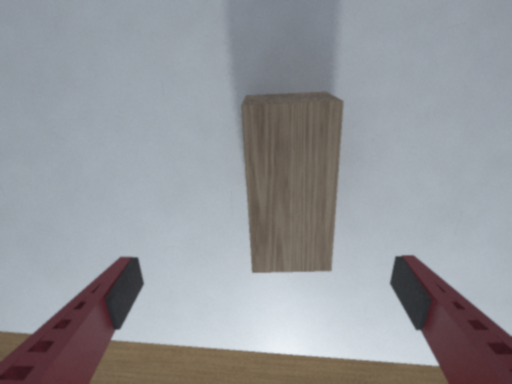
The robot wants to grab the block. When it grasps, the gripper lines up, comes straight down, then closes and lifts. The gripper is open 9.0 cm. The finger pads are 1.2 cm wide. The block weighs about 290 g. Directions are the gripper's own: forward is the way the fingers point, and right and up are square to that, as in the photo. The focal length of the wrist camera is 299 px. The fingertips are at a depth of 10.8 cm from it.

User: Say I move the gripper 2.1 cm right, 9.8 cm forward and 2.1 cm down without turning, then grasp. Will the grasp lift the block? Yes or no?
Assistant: No

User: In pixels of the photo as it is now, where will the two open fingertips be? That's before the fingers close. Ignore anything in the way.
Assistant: (230, 202) and (361, 200)

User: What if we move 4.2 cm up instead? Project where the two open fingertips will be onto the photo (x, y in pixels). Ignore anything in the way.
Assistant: (117, 161) and (414, 157)

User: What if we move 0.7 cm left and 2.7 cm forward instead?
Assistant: (148, 230) and (350, 229)

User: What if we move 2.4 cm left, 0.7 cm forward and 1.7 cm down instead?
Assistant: (97, 291) and (316, 291)

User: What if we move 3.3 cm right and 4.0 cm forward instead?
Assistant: (240, 216) and (429, 215)

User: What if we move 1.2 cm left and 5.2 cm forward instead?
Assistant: (156, 206) and (329, 204)

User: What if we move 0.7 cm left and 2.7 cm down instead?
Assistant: (136, 324) and (362, 324)

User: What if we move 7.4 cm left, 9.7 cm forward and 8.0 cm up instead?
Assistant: (50, 43) and (210, 39)

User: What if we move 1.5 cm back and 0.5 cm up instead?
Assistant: (120, 288) and (414, 288)
